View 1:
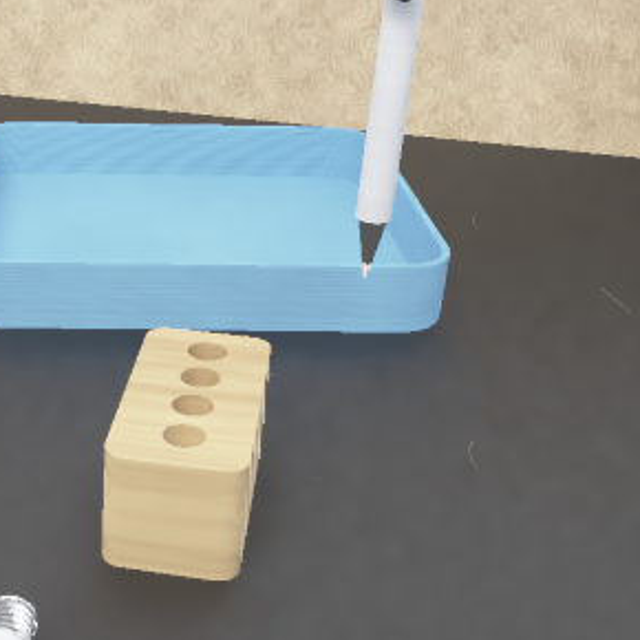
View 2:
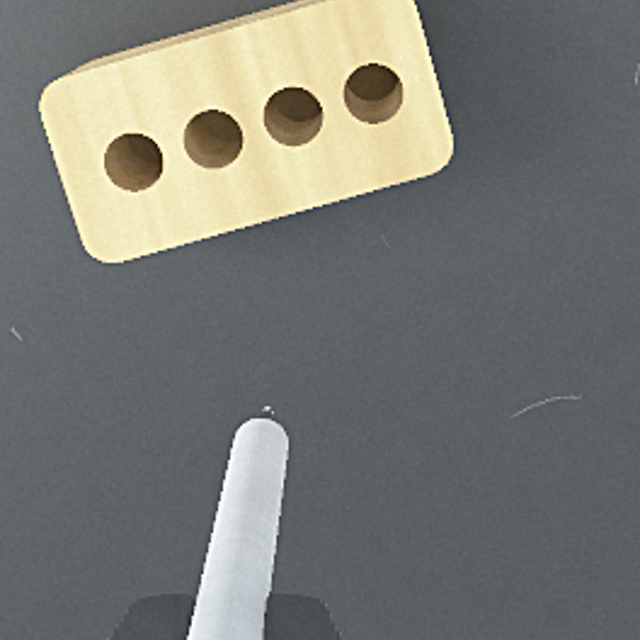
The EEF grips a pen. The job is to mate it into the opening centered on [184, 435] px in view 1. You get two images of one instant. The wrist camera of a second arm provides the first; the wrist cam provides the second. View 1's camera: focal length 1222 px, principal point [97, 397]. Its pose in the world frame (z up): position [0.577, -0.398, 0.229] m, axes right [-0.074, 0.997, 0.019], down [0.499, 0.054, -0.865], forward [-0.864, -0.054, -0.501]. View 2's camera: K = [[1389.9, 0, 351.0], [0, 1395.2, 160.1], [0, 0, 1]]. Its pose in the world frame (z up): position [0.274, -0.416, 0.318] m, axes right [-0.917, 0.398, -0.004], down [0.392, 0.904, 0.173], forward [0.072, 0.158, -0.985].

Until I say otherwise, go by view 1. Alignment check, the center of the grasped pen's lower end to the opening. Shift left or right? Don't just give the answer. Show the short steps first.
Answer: Leading end at [364, 277], opening at [184, 435]
Gap along the axis ≈ 38.6 mm
Pushed straight in, it lands at [344, 420]
Its miss has a component of 157.8 px right
Scale that way ≈ 4.16 px/mm
Offset = 157.8 / 4.16 = 37.9 mm
Final answer: Left
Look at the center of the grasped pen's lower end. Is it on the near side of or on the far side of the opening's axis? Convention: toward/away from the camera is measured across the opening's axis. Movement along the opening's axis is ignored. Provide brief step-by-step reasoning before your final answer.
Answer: View 1: leading end at [364, 277], opening at [184, 435]
View 2: leading end at [267, 408], opening at [133, 162]
Let g be the gap along the axis, d the offset away from view 1's camera, and s the offset to the right in view 1
s ≈ 38.0 mm
In view 1 it looks 39.2 mm out along the axis: 0.85 g + 0.52 d - 0.04 s = 39.2
In view 2 it looks 14.6 mm out along the axis: 0.23 g - 0.85 d + 0.48 s = 14.6
Solving: g = 38.9 mm, d = 14.8 mm
Final answer: Far side
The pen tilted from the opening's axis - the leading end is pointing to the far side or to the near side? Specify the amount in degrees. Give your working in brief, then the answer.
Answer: If it were straight, the pen would be seen about 66° from end-on
It's seen about 66° from end-on
Its rear end leans 66 - 66 = 0°
Final answer: 0°
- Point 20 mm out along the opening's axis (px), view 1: [189, 362]
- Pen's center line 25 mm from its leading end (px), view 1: [379, 173]
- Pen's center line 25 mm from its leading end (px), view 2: [256, 472]
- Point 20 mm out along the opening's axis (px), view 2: [114, 183]
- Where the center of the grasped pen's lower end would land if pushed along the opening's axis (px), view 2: [281, 334]
